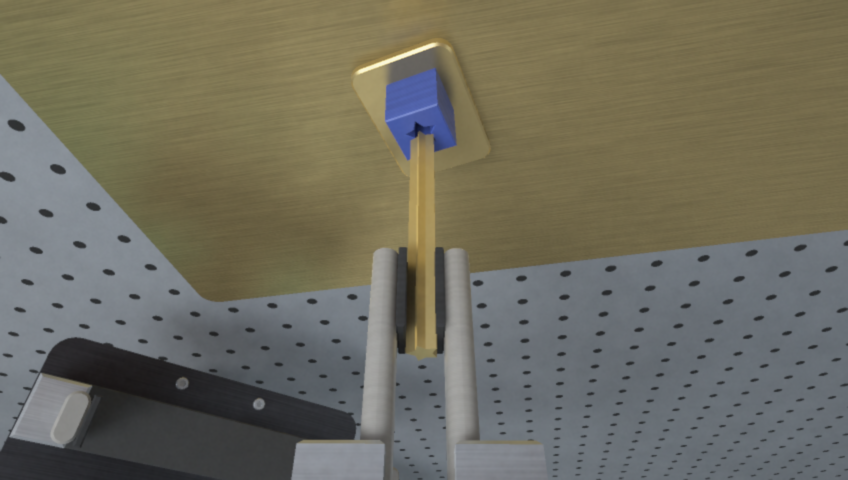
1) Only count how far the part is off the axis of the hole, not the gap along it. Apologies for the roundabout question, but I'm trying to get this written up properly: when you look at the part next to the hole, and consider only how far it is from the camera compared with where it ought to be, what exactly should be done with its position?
Move it closer to the camera
